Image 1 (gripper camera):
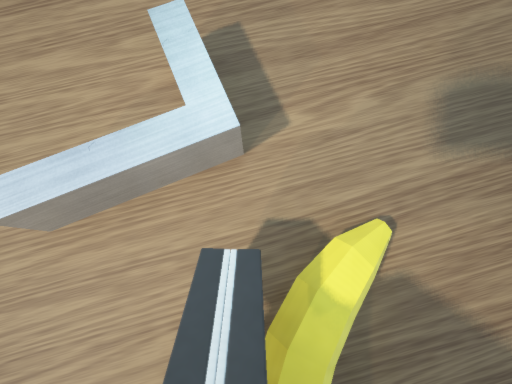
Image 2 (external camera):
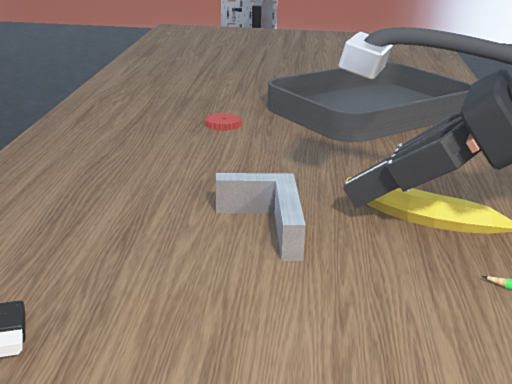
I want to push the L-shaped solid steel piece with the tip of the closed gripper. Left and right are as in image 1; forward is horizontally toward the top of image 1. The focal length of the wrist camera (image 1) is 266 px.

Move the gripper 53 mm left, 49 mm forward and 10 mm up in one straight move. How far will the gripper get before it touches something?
About 52 mm

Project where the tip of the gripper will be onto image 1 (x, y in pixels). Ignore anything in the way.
(101, 144)

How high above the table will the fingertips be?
34 mm

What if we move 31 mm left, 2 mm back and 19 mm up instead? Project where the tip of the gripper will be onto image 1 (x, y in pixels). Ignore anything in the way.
(131, 277)
